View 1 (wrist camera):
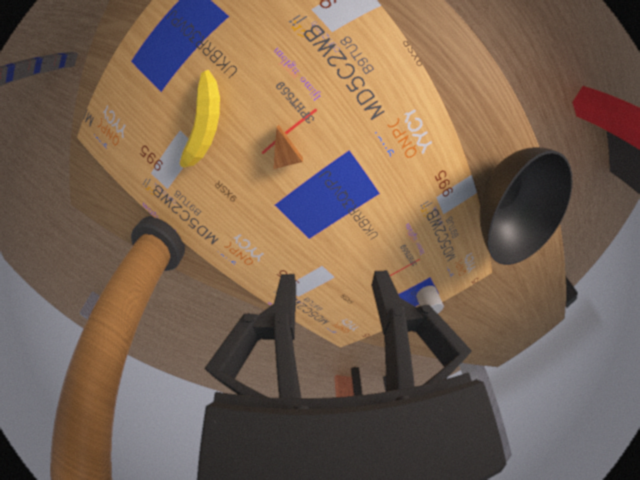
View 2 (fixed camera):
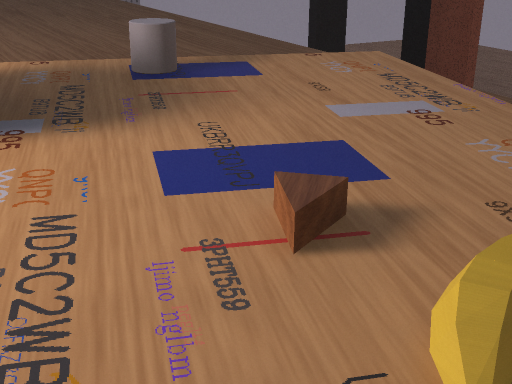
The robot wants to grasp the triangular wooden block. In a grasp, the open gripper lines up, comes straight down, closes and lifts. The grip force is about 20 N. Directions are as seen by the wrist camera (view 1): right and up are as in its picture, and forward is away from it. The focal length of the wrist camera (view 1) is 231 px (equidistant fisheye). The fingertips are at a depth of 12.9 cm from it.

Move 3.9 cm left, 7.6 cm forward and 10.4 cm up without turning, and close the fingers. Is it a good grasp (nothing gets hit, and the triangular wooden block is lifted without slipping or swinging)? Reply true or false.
false
